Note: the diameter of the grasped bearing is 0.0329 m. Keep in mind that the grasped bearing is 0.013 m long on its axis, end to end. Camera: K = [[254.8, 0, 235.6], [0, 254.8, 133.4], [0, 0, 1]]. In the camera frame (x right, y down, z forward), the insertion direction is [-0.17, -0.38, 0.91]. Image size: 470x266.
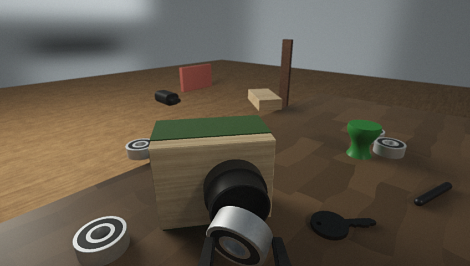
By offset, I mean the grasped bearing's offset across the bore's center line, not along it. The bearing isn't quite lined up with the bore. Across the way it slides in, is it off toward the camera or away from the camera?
away
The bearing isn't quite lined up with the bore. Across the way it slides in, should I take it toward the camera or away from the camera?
toward
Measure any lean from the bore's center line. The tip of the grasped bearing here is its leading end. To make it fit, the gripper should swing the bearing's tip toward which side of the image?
Left
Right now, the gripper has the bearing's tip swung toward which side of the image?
Right
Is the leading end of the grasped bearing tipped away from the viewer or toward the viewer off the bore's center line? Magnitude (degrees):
toward, 8 degrees
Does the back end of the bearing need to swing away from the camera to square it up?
No
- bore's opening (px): (240, 210)
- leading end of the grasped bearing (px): (244, 227)
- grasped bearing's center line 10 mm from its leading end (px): (236, 243)
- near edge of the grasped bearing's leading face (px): (235, 206)
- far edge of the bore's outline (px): (246, 232)
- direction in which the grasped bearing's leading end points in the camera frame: [0.41, -0.57, 0.71]
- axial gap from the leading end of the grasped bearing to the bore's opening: 10 mm
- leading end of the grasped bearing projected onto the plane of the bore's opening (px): (240, 214)
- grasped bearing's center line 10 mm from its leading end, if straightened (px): (247, 241)
